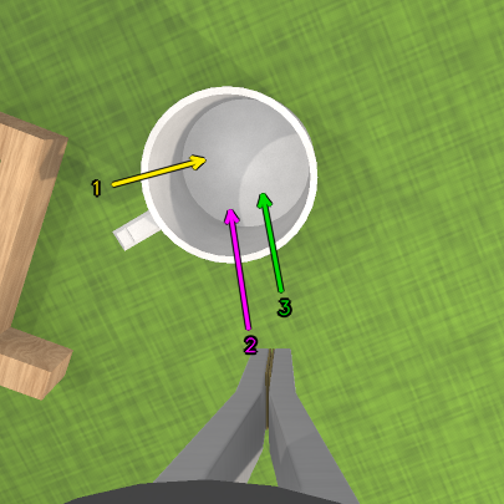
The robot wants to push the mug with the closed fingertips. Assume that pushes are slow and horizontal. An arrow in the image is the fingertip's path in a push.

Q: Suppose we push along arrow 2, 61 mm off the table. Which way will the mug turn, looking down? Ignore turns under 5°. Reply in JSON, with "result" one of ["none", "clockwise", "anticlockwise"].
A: {"result": "none"}
